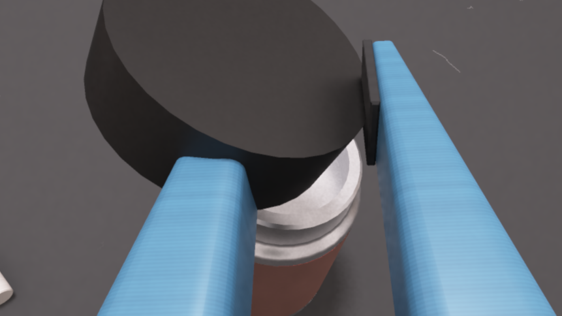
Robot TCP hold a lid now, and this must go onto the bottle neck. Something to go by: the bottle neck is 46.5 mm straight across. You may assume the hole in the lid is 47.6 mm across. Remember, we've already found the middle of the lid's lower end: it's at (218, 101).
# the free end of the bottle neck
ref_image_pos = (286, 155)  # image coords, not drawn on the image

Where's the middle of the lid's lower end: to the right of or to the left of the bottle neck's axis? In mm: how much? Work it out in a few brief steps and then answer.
Leading end at (218, 101), bottle neck at (286, 155)
Gap along the axis ≈ 42.5 mm
Pushed straight on, it lands at (215, 200)
Its miss has a component of 63.7 px to the left
Scale that way ≈ 3.56 px/mm
Offset = 63.7 / 3.56 = 17.9 mm
Answer: Left, 17.9 mm

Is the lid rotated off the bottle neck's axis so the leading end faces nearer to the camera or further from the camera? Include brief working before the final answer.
If it were straight, the lid would be seen about 39° from end-on
It's seen about 47° from end-on
Its upper end leans 47 - 39 = 8° further from the camera, so its leading end points nearer to the camera
Answer: Nearer

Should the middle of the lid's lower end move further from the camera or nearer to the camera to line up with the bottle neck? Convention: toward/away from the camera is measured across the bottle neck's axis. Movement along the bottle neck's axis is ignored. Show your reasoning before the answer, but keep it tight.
Leading end at (218, 101), bottle neck at (286, 155)
Gap along the axis ≈ 42.5 mm
Pushed straight on, it lands at (215, 200)
Its miss has a component of 54.1 px nearer to the camera
Scale that way ≈ 3.05 px/mm
Offset = 54.1 / 3.05 = 17.7 mm
Answer: Further

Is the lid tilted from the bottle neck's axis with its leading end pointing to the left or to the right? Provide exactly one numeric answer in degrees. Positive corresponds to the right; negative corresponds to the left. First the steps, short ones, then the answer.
Leading end at (218, 101)
10 mm back along its center line: (237, 68)
If it were straight, that would be at (220, 67)
The difference has a component of 16.6 px to the right
At about 5.35 px/mm, that's 16.6 / 5.35 = 3.1 mm
Its upper end leans asin(3.1 / 10) = 18° that way, so its leading end points to the left
Answer: -18
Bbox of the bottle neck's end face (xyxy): [209, 97, 359, 224]
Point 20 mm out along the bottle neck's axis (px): (296, 114)
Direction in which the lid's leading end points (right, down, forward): [-0.47, 0.59, 0.66]
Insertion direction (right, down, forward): [-0.17, 0.57, 0.80]
